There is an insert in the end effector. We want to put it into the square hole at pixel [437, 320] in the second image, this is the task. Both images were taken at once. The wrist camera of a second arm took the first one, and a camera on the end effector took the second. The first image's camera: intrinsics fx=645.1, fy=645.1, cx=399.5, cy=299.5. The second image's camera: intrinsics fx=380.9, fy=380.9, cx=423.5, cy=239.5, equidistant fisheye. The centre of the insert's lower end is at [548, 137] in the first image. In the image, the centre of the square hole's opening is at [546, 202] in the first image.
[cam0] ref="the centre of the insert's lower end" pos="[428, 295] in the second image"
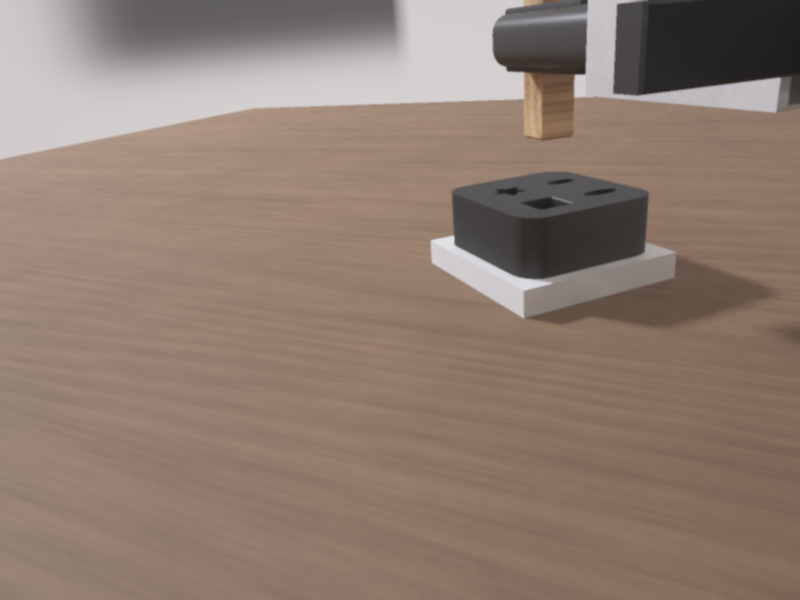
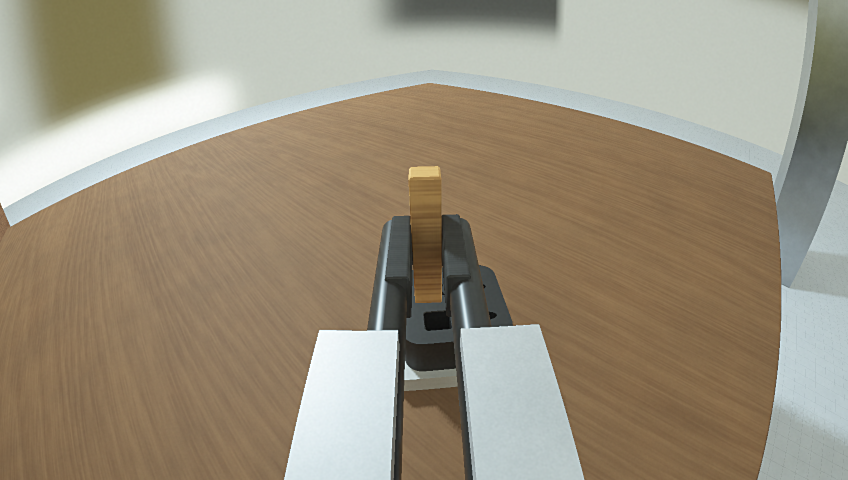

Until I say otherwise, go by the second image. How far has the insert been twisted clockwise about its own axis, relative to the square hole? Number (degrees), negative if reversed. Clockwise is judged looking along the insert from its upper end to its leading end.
4
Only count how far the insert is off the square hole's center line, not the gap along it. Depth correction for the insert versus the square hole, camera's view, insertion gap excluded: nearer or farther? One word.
farther
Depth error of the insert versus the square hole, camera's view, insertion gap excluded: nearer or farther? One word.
nearer
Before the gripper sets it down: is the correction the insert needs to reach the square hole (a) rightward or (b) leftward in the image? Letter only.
a
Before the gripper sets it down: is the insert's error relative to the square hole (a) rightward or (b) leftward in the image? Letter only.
b
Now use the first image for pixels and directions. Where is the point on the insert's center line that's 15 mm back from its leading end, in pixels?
[548, 89]
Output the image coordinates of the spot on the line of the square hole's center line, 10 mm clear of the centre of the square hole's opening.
[546, 175]
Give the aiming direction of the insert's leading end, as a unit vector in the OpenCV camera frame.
[0.08, 0.92, 0.38]
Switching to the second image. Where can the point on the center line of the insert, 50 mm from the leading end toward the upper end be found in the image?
[425, 196]
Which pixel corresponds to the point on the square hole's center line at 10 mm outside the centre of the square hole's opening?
[437, 305]
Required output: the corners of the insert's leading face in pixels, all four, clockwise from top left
[417, 288], [439, 287], [440, 302], [416, 303]
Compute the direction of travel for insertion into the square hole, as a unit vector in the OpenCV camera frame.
[0.03, 0.84, 0.54]
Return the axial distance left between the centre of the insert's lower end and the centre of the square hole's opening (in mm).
24.5 mm
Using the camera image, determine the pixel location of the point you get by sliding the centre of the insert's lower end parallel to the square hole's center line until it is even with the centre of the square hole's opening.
[429, 332]
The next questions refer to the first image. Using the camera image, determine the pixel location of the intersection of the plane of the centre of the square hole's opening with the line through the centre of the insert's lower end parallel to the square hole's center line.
[547, 209]
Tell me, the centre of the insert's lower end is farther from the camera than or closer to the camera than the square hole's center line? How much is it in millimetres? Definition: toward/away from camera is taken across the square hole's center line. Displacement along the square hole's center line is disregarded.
Closer, 9.5 mm
